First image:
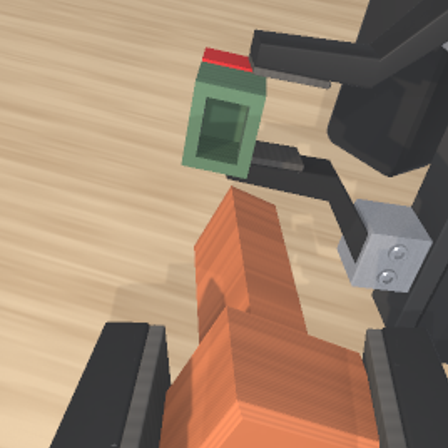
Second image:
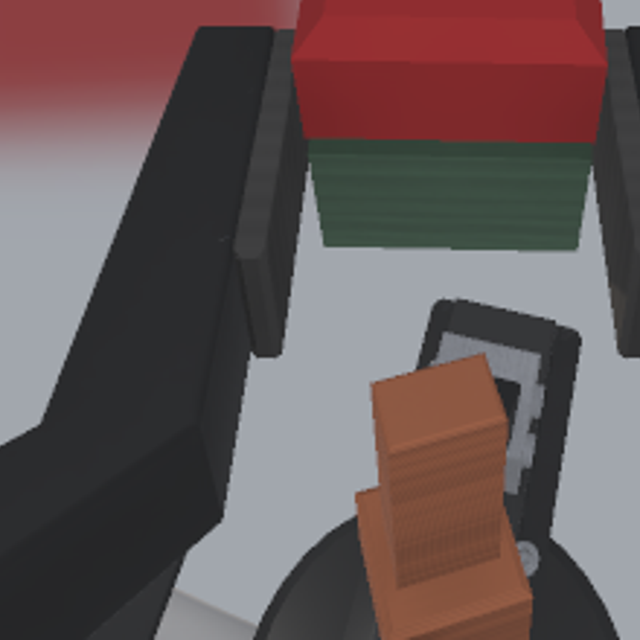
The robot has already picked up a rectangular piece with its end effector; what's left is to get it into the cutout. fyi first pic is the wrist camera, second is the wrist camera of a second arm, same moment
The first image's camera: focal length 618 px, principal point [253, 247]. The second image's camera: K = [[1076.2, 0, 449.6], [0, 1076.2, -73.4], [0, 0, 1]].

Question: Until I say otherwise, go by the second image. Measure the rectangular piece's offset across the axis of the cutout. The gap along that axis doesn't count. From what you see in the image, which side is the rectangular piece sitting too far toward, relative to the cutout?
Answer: The left

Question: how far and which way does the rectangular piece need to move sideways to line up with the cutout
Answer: 2 mm right

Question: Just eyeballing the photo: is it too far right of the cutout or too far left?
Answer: It's too far left.

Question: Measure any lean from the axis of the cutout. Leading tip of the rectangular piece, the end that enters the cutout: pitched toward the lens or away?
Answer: Away

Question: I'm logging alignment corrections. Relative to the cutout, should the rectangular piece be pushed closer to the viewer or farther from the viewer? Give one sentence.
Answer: It should be pushed farther from the viewer.
